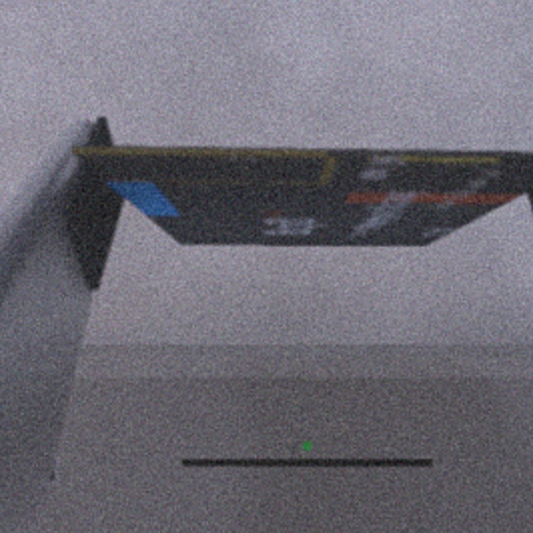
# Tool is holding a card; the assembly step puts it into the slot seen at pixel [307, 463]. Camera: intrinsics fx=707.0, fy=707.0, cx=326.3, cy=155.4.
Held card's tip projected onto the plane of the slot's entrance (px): (305, 244)
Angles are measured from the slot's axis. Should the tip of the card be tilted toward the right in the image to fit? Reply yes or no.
yes
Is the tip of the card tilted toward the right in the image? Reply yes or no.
no
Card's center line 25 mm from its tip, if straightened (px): (300, 243)
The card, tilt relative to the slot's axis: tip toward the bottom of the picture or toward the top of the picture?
Down
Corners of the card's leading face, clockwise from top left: (188, 241), (419, 242), (419, 246), (187, 245)
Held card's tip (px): (304, 244)
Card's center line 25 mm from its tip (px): (310, 229)
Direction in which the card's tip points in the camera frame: [-0.07, 0.23, 0.97]
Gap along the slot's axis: 3.2 mm
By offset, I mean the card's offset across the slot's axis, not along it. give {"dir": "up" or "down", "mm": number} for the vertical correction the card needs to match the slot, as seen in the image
{"dir": "down", "mm": 47.2}
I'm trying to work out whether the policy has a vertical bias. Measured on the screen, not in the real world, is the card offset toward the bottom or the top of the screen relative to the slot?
Top
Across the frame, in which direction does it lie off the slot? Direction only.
left
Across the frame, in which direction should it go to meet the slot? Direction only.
right
